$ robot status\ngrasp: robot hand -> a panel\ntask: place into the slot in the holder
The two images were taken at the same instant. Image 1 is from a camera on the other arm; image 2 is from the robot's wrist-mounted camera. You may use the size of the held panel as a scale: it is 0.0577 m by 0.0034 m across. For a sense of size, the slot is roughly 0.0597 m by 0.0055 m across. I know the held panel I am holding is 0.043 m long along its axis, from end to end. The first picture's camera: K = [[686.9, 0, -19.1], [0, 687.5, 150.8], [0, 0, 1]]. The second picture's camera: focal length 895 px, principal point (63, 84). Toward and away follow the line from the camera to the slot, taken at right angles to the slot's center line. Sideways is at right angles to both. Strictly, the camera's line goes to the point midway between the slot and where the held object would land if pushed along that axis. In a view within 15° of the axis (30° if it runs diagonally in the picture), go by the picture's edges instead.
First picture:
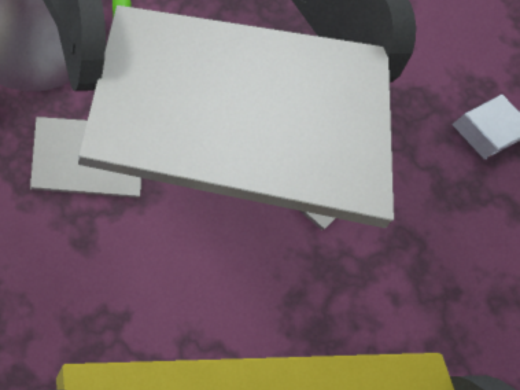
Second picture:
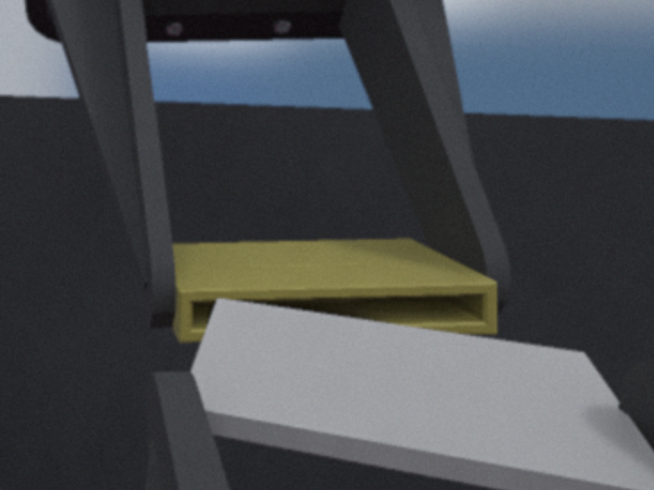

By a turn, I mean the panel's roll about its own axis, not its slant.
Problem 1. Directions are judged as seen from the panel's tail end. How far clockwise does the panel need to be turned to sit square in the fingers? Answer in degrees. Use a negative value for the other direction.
-4

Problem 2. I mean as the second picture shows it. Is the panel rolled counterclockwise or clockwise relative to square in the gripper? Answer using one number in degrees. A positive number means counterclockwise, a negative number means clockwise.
-4
